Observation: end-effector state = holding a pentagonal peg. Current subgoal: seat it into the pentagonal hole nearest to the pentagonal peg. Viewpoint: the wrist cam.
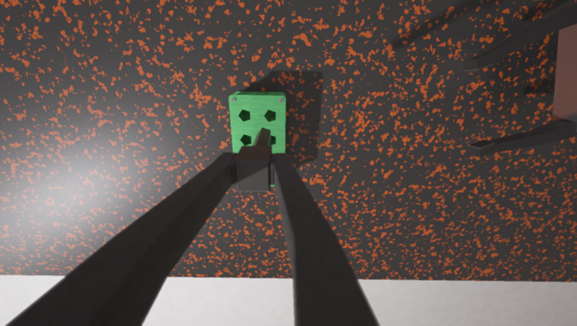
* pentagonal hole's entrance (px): (270, 115)
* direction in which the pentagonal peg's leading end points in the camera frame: [-0.02, -0.39, 0.92]
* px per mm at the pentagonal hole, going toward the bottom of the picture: 0.9

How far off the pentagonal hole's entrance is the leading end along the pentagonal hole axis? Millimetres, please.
Hard to tell when looking along the axis: about 61 to 89 mm. A side view would settle it.
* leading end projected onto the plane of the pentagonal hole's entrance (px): (269, 117)
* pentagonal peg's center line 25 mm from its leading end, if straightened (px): (262, 143)
